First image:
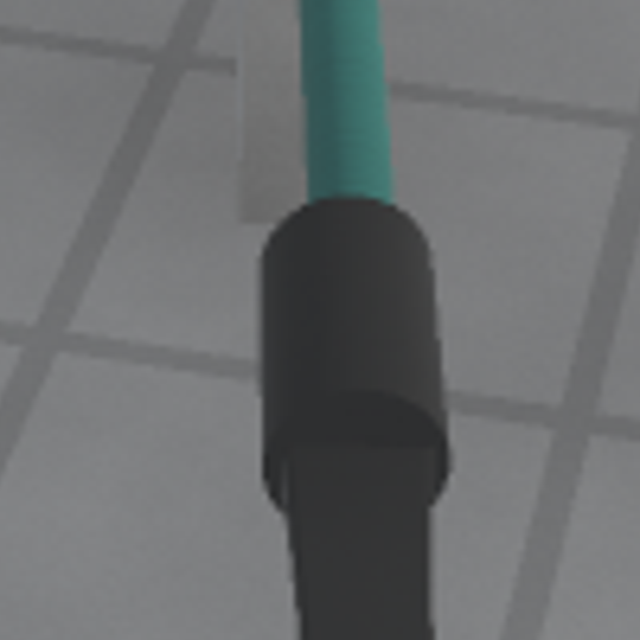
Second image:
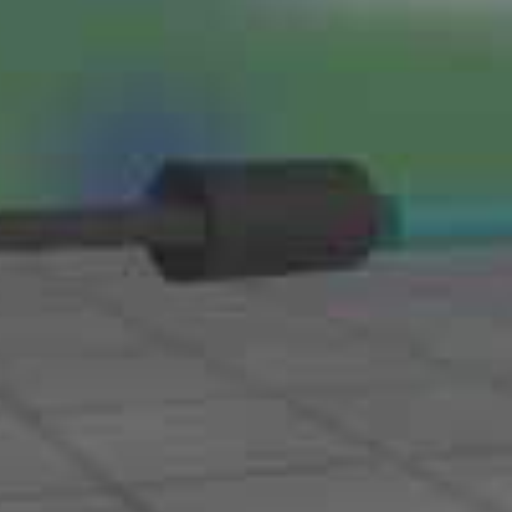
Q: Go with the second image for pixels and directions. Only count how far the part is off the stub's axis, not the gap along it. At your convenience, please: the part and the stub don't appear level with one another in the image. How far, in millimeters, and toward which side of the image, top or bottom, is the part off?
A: Toward the top, 1.1 mm
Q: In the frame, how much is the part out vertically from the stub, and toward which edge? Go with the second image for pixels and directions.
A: 1.1 mm, toward the top edge
